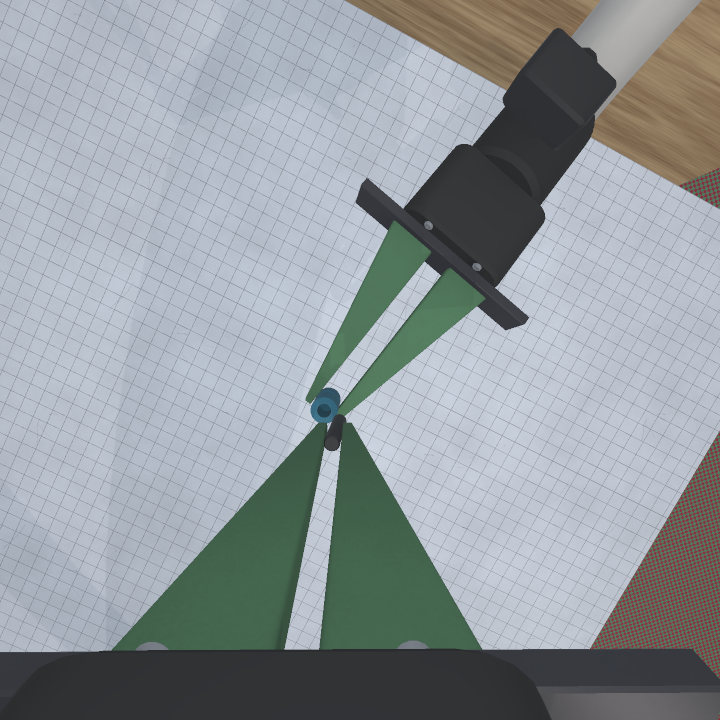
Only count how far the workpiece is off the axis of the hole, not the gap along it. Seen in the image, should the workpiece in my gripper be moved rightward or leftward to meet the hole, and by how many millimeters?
Leftward, 8.3 mm
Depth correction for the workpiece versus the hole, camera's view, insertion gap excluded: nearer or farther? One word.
nearer
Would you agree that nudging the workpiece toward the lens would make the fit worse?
No
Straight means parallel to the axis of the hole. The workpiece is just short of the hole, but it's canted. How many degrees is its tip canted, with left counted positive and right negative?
-1.8°
